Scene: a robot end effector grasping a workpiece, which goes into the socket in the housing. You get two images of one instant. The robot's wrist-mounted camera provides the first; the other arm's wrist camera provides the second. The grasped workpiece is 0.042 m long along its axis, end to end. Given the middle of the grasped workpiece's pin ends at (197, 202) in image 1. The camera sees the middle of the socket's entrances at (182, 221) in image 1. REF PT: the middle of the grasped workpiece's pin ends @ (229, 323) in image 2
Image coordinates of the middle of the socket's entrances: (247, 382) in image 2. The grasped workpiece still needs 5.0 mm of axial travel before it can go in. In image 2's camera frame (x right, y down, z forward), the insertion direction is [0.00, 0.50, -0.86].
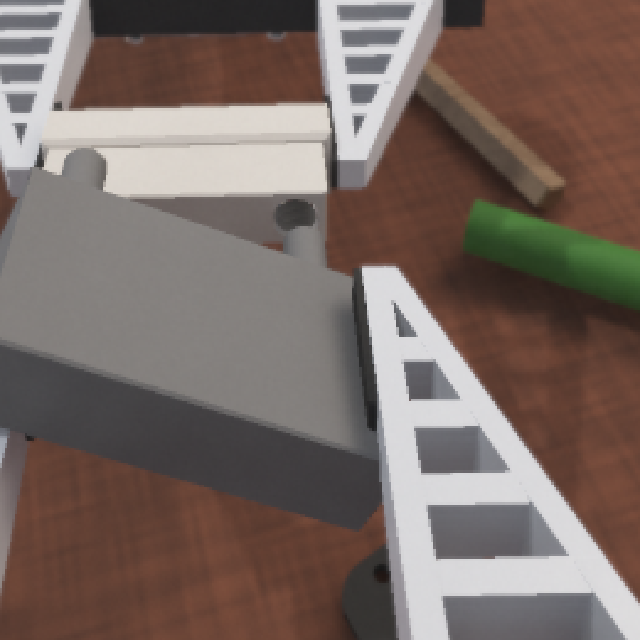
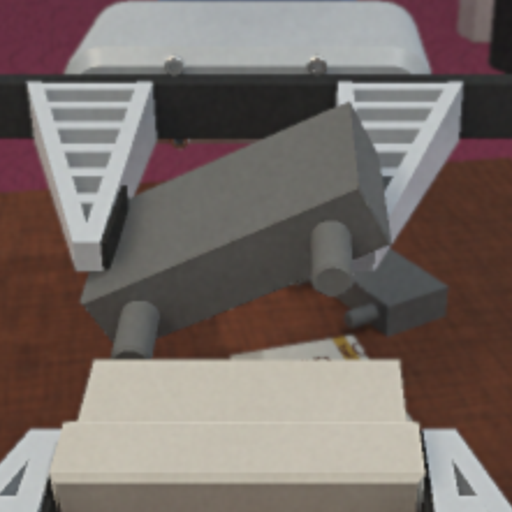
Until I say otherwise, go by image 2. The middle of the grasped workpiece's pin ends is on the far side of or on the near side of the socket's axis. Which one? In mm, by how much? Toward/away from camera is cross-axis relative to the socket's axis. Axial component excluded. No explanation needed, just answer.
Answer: Near side, 7.5 mm
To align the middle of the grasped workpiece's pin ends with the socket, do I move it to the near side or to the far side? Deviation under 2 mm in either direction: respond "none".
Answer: Far side
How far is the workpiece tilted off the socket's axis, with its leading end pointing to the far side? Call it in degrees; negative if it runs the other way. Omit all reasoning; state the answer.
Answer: -1.2
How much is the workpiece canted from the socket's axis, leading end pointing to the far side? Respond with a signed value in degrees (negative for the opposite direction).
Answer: -1.2
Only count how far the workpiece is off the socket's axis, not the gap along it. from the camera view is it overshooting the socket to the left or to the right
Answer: to the left
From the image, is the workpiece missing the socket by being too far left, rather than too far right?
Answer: Yes
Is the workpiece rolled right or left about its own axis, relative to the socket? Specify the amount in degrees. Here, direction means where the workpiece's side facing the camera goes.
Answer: Left, 26.5°
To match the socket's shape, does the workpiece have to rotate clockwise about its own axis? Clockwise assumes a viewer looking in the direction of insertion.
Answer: No
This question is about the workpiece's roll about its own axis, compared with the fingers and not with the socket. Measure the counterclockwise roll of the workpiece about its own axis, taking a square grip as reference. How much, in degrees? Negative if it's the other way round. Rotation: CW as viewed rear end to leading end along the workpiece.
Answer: -26.5
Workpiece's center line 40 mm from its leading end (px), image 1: (184, 424)
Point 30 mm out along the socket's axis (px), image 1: (168, 367)
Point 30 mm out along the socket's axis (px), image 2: (256, 263)
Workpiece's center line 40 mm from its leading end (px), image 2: (241, 187)
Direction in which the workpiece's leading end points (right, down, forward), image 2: [0.01, 0.49, -0.87]
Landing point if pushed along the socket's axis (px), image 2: (226, 345)
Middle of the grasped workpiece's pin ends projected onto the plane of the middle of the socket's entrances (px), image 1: (198, 182)
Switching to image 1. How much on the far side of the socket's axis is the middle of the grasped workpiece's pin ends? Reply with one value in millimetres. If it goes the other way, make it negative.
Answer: -8.1
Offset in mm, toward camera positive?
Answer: 8.1 mm
